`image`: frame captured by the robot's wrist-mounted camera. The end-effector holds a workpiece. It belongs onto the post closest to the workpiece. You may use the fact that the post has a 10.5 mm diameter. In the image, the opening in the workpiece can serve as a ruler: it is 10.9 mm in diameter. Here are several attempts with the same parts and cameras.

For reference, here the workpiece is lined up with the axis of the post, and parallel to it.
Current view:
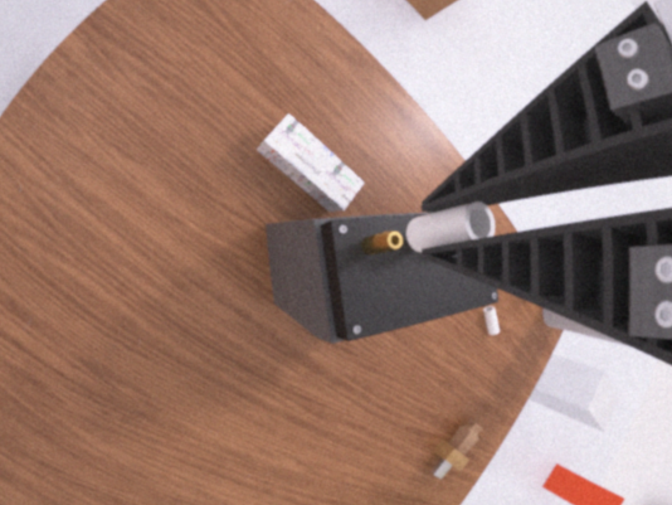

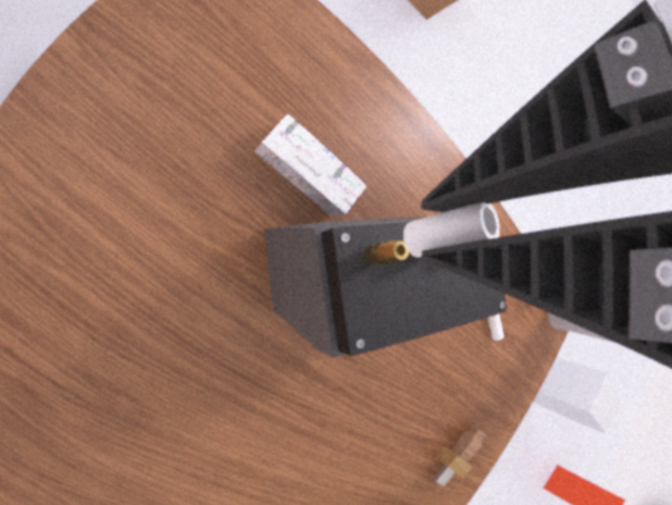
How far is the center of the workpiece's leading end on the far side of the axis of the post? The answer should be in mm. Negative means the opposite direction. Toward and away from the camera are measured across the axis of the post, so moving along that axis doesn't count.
0.8
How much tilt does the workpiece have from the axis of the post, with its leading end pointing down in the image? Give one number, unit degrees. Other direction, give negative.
3
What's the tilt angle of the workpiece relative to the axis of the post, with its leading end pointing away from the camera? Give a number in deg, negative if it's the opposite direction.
-17
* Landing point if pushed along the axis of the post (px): (401, 242)
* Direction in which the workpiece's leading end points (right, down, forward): [-0.71, 0.11, 0.70]
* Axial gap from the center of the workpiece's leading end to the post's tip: 10.5 mm

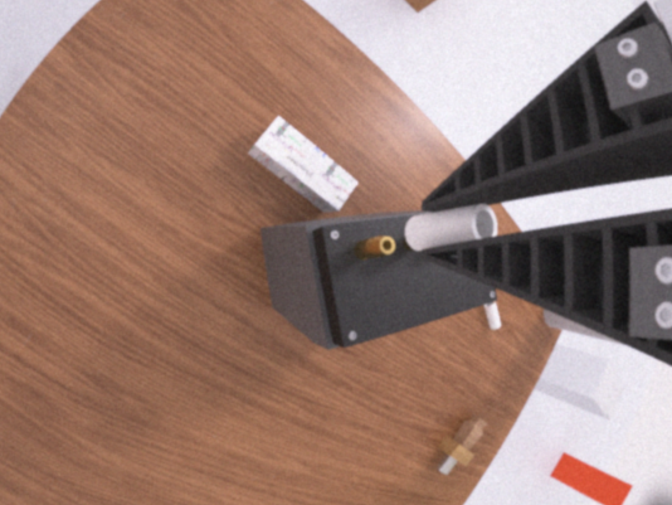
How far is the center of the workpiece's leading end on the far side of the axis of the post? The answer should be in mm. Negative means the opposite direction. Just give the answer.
4.4
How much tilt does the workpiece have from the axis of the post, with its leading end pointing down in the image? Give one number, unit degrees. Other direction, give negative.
-3
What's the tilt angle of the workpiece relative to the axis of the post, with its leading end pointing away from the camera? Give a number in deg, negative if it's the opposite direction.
-6
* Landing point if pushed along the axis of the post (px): (394, 238)
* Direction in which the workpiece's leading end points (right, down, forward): [-0.58, -0.02, 0.82]
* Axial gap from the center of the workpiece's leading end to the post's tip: 19.8 mm

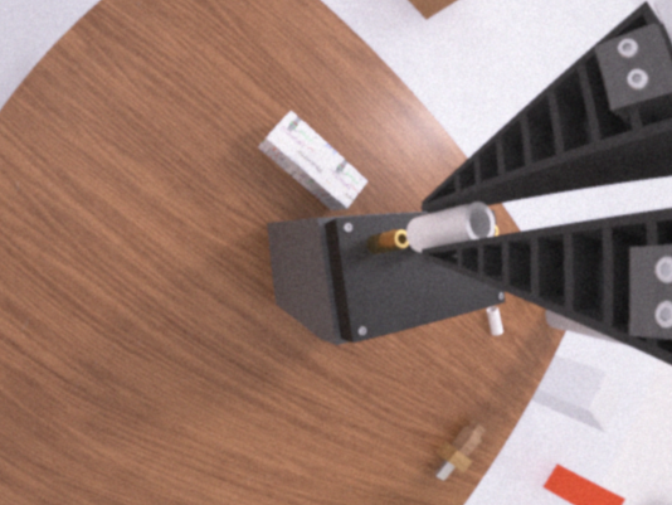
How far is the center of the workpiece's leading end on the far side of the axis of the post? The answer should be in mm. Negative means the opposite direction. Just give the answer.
-0.1
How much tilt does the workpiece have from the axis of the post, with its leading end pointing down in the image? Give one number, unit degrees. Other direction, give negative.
0
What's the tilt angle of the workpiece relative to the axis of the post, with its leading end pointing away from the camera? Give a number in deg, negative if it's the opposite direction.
0
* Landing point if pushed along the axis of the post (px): (402, 238)
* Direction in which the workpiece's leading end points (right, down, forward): [-0.49, 0.00, 0.87]
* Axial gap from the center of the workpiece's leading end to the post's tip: 14.7 mm
